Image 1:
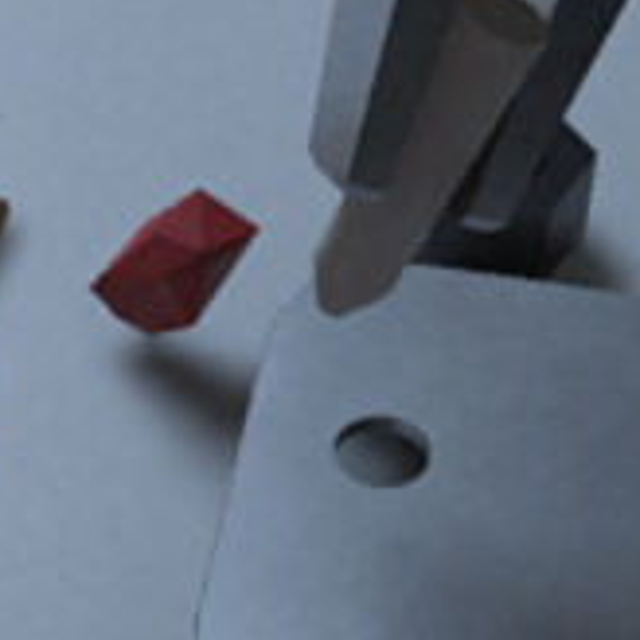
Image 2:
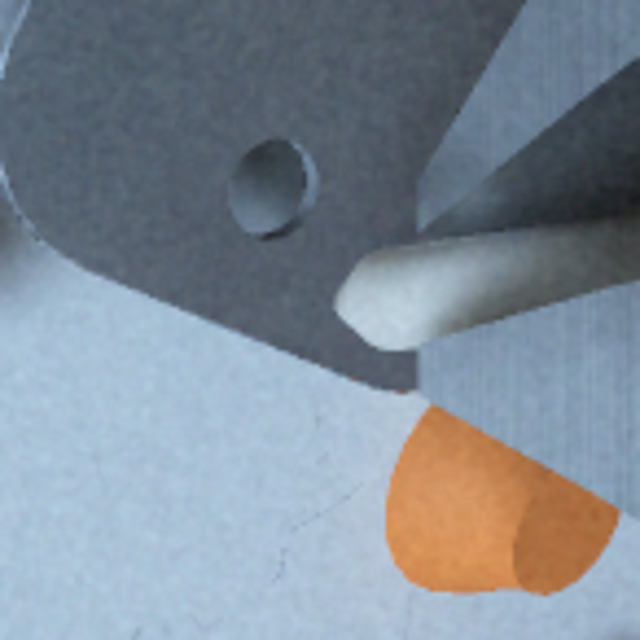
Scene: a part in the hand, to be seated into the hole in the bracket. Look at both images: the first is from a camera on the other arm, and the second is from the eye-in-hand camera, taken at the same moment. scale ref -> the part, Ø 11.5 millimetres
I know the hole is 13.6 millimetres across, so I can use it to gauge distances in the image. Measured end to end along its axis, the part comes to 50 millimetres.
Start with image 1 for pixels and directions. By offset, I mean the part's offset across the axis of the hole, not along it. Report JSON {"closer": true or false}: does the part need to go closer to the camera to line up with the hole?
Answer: {"closer": true}
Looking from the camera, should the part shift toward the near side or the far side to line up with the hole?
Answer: Near side
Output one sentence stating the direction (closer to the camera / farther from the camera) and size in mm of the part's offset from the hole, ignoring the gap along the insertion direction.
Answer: The part is 2.1 mm farther from the camera.
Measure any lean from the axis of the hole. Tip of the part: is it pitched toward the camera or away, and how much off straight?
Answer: Toward, 4°
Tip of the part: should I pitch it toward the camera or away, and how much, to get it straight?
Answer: Away, 4°
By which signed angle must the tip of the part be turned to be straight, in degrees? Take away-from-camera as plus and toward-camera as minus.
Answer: +4°
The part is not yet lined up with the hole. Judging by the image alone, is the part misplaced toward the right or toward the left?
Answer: Toward the left
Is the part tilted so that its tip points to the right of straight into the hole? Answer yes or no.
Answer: no
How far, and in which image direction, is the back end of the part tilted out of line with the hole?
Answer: 22° to the right
